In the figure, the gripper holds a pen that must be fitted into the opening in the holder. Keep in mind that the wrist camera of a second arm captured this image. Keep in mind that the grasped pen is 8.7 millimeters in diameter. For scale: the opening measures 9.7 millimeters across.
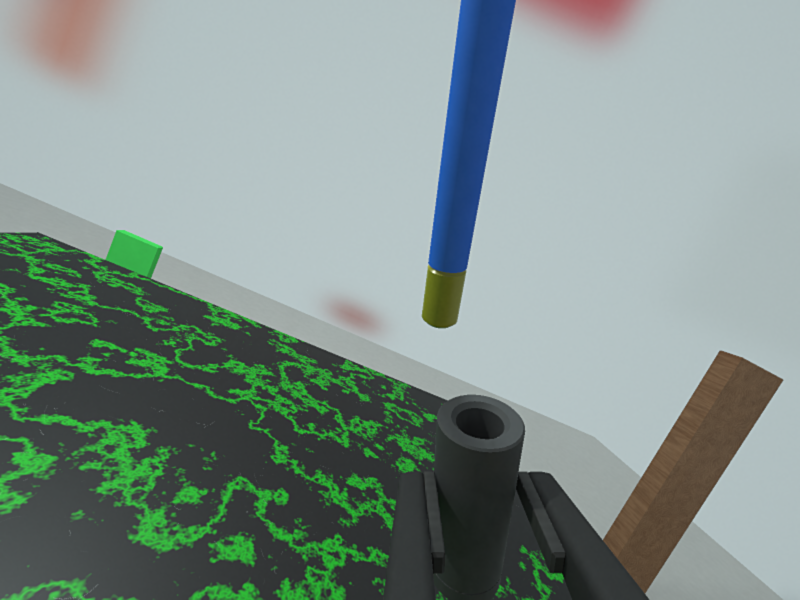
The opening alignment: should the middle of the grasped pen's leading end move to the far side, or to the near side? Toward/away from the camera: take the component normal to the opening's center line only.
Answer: Near side
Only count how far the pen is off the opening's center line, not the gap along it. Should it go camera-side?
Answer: Yes.
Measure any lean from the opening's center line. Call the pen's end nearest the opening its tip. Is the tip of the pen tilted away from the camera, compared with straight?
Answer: Yes
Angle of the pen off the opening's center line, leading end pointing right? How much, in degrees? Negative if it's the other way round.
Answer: -5
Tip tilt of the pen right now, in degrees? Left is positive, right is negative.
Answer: +5°
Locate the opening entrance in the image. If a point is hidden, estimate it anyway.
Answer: x=480, y=418
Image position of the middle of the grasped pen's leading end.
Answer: x=439, y=320
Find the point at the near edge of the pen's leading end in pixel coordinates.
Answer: x=437, y=328
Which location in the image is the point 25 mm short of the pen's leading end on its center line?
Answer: x=454, y=219
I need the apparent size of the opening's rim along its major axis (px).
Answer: 50 px
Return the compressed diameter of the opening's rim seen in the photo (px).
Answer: 30 px
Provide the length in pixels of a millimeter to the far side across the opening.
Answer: 3.2
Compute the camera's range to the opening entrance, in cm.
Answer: 7.9 cm
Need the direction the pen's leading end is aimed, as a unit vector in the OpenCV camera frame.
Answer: [-0.08, 0.87, 0.49]
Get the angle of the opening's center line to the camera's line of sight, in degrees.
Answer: 53°
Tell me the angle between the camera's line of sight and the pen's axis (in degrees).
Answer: 58°
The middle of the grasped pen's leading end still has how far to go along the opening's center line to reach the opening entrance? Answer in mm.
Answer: 12.8 mm
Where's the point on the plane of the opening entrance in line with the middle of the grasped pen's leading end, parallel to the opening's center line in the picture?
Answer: x=436, y=367
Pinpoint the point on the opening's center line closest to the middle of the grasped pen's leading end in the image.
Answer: x=486, y=363
